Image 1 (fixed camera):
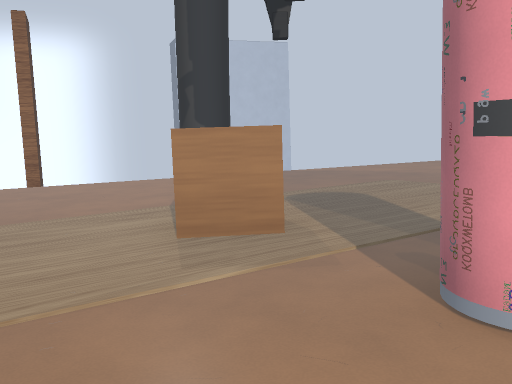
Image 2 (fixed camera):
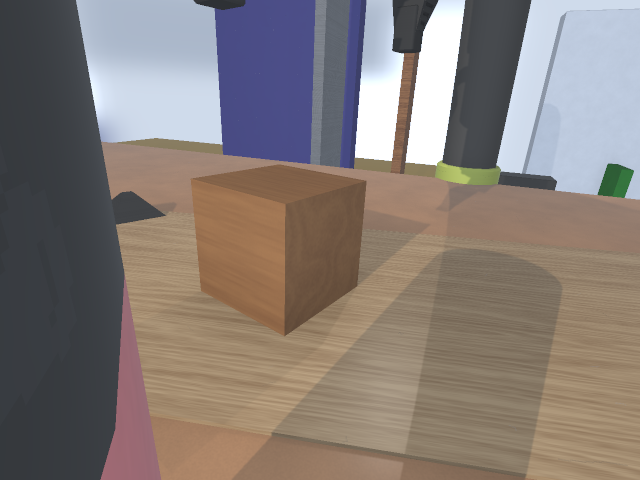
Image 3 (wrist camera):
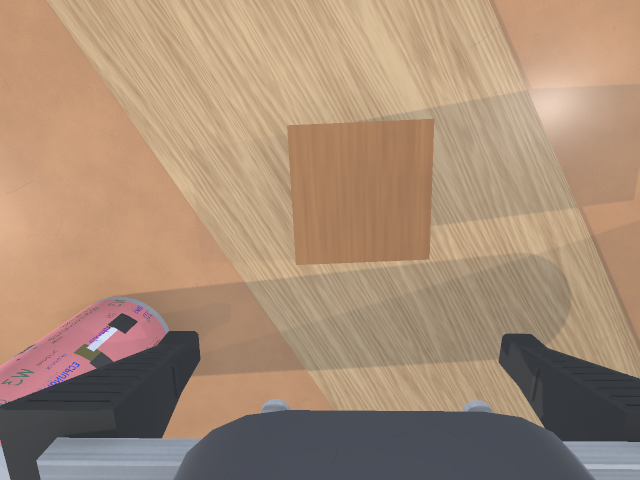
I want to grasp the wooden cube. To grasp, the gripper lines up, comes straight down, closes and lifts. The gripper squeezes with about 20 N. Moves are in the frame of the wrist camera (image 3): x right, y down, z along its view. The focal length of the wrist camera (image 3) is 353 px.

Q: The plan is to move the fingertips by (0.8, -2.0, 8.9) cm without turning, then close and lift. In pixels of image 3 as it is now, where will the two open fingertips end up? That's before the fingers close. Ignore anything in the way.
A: (267, 263) and (432, 265)

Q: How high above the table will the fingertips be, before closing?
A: 3.4 cm

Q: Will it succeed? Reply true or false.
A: false

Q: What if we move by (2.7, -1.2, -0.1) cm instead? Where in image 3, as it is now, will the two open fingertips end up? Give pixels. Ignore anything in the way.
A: (285, 306) and (589, 309)

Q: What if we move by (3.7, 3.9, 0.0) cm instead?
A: (317, 470) and (617, 472)

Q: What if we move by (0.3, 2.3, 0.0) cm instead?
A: (209, 421) and (508, 423)
